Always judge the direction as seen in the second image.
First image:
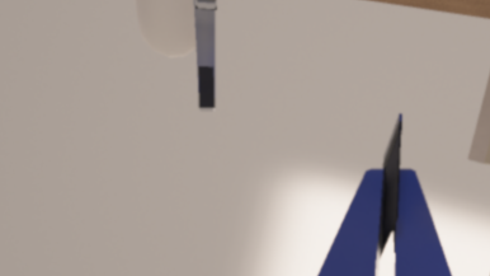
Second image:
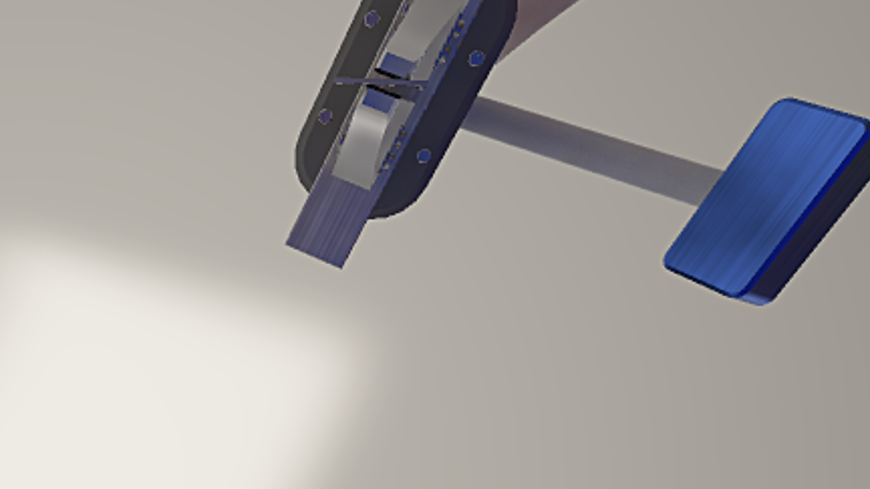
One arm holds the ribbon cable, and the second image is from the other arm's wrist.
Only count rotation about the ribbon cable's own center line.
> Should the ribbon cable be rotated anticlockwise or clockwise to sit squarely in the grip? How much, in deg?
18° clockwise
